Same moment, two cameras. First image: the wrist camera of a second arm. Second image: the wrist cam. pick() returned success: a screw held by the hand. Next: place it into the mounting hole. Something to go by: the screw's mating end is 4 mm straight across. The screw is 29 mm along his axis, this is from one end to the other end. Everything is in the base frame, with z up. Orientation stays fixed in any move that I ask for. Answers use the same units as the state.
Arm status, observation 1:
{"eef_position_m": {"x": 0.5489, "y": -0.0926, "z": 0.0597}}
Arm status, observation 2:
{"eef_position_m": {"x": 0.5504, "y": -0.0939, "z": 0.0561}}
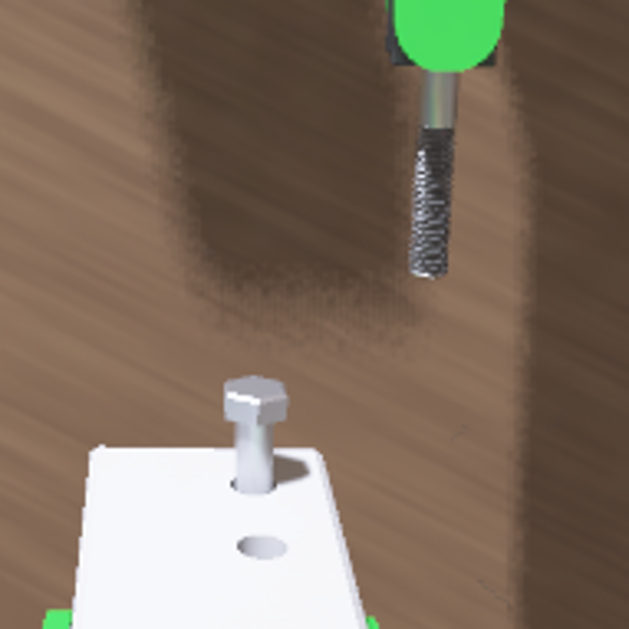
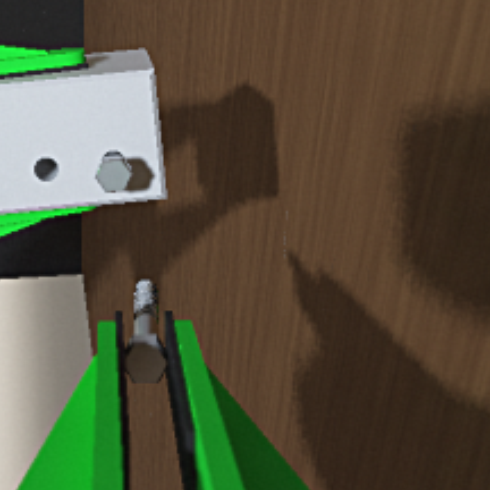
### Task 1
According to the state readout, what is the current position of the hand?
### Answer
{"x": 0.5504, "y": -0.0939, "z": 0.0561}
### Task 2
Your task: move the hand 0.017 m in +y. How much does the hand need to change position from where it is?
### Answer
{"x": 0.0000, "y": 0.0170, "z": 0.0000}
